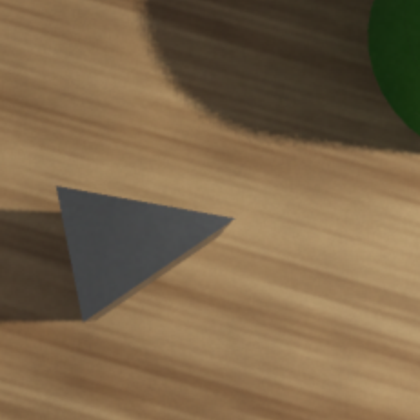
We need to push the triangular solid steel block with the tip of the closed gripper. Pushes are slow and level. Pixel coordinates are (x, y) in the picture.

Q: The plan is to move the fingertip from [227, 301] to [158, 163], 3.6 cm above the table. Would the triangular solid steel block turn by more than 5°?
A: Yes
